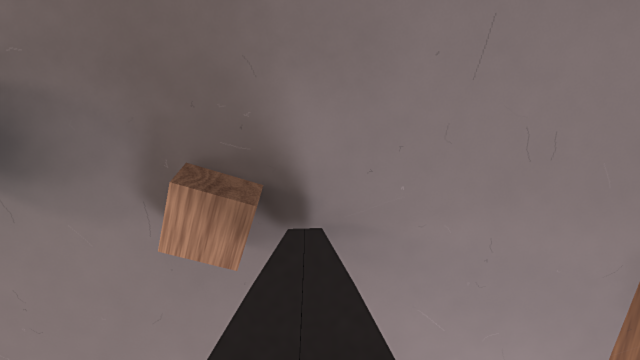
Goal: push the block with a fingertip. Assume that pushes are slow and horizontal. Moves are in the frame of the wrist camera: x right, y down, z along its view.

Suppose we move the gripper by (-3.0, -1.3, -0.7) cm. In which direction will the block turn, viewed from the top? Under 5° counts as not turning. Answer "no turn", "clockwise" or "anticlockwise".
anticlockwise

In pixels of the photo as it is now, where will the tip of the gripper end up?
(233, 212)

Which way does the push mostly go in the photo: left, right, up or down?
left

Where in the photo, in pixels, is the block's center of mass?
(211, 217)
